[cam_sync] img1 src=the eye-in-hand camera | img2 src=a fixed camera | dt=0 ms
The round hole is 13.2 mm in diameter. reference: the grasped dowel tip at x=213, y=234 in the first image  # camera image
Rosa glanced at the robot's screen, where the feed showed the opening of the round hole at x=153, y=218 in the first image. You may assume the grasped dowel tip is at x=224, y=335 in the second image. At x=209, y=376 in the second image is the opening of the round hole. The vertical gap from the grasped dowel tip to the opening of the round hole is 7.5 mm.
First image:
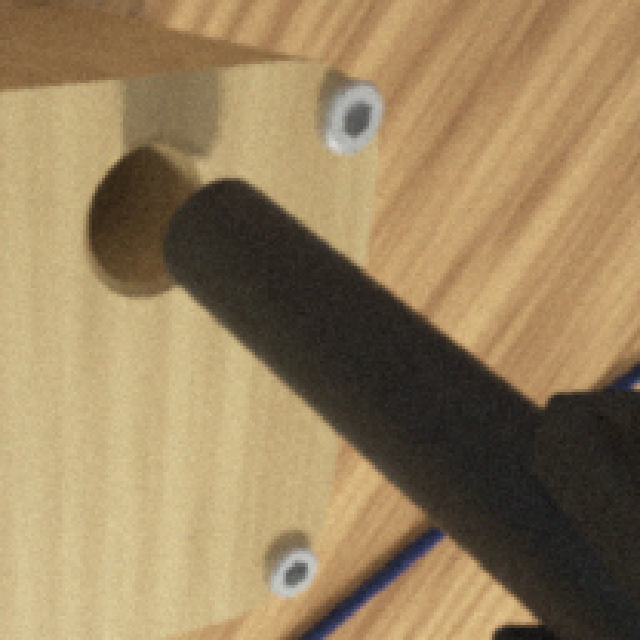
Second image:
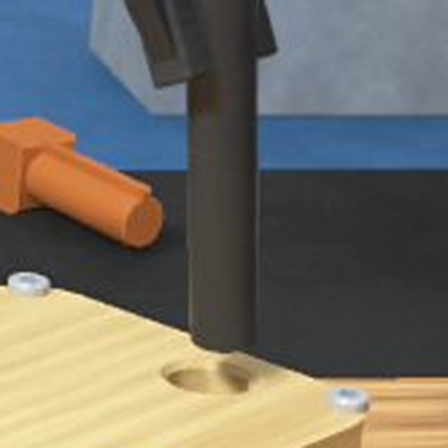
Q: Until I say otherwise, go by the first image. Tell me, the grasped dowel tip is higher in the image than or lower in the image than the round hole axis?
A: Higher
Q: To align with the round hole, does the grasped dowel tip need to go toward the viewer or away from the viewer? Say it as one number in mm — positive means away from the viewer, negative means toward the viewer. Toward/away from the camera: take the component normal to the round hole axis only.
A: -1.7
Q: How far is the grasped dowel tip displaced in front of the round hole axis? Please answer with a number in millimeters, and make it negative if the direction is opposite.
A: -1.7
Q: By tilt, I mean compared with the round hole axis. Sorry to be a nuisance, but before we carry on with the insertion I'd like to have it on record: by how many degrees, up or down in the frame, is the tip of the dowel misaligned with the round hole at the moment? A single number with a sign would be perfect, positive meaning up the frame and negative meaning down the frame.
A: +10°
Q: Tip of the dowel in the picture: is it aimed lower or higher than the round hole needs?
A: higher
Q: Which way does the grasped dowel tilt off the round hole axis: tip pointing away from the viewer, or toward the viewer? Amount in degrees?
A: Toward, 6°
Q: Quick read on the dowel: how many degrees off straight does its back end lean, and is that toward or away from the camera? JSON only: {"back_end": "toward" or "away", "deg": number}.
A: {"back_end": "away", "deg": 6}
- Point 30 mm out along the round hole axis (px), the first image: x=352, y=312
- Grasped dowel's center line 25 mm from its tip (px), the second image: x=222, y=194
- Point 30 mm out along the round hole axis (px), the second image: x=229, y=197
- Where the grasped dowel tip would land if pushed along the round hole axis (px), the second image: x=219, y=380
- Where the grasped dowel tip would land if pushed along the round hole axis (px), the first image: x=170, y=215
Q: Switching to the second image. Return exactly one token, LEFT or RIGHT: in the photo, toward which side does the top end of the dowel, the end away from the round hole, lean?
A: LEFT
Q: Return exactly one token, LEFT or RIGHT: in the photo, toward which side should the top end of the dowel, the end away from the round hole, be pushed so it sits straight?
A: RIGHT
